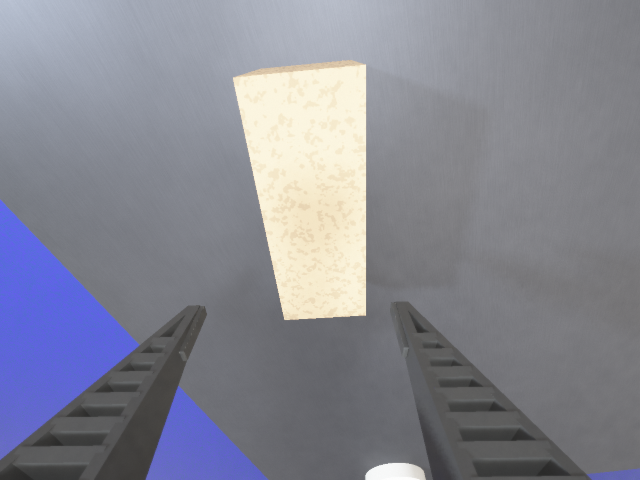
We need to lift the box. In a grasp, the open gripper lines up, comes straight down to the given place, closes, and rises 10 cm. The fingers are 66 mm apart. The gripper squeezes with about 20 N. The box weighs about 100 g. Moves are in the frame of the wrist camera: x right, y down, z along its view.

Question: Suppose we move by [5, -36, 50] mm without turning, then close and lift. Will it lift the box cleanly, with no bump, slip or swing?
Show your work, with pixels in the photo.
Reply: Open fingertips: [251, 219] and [377, 216]
Their height above the table: 53 mm
Way in: clear.
The fingers overlap it by 10 mm from their tips.
Width at the pads: 50 mm
Once gripped, the pads press on it head-on.
Weight: about 100 g
Center of mass: [315, 197], 2 mm horizontally from the middle of where it's gripped
The pads can hold that.
Answer: Yes

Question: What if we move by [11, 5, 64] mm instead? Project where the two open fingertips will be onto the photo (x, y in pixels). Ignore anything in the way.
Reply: [268, 292] and [383, 290]

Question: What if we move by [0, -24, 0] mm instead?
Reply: [206, 241] and [390, 237]

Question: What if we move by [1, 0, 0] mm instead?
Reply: [209, 309] and [393, 306]

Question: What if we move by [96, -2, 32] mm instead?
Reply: [438, 289] and [581, 286]

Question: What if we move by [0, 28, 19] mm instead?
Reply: [223, 364] and [379, 361]

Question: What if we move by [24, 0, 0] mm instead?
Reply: [272, 309] and [456, 306]

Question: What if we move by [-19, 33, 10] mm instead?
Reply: [167, 386] and [335, 384]
